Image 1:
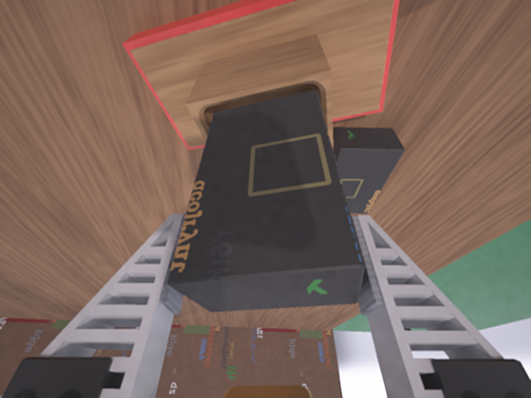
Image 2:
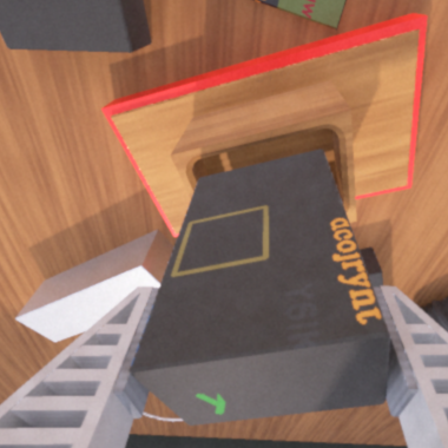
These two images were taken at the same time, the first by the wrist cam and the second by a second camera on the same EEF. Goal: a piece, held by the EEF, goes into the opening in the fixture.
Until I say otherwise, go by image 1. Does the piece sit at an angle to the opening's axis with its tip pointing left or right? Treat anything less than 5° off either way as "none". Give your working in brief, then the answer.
Tip at (269, 127)
50 mm back along its center line: (269, 217)
If it were straight, that would be at (270, 217)
The difference has a component of 0.4 px left
At about 3.13 px/mm, that's 0.4 / 3.13 = 0.1 mm
Its tail end leans asin(0.1 / 50) = 0° that way
=> none

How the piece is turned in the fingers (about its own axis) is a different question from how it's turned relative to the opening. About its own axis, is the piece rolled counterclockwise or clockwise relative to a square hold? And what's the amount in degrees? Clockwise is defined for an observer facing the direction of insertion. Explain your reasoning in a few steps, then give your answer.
Across its tip, its midline runs from (224, 136) to (317, 117)
Square in the fingers, that would run from (221, 127) to (317, 128)
So it's rolled about 14° counterclockwise
=> Counterclockwise, 14°

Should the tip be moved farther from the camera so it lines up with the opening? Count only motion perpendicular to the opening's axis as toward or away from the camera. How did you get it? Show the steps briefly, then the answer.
Image 1: tip at (269, 127), opening at (266, 131)
Image 2: tip at (267, 196), opening at (271, 191)
Let g be the gap along the axis, d the offset away from image 1's camera, and s the offset to the right in image 1
s ≈ 1.5 mm
In image 1 it looks -1.6 mm out along the axis: 0.57 g + 0.82 d - 0.01 s = -1.6
In image 2 it looks 1.9 mm out along the axis: 0.47 g - 0.88 d - 0.01 s = 1.9
Solving: g = 0.2 mm, d = -2.1 mm
=> Yes

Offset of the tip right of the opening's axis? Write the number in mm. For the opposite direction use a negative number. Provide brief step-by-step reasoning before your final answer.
Tip at (269, 127), opening at (266, 131)
Gap along the axis ≈ 0.2 mm
Pushed straight in, it lands at (269, 127)
Its miss has a component of 3.2 px right
Scale that way ≈ 2.18 px/mm
Offset = 3.2 / 2.18 = 1.5 mm
=> +1.5
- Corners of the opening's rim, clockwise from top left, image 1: (198, 110), (320, 82), (324, 148), (226, 166)
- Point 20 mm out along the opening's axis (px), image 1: (266, 159)
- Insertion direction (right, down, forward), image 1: [0.00, -0.77, 0.64]
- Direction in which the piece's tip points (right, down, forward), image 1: [0.01, -0.77, 0.64]
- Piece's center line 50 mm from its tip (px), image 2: (268, 297)
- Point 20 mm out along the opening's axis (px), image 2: (272, 221)
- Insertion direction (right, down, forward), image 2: [-0.01, -0.69, 0.73]
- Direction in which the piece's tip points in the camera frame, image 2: [-0.02, -0.69, 0.73]
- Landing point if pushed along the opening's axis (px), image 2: (267, 196)

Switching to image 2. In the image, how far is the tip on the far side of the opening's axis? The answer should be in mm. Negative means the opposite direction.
+2.1

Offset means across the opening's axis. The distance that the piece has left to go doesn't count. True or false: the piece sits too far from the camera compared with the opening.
True
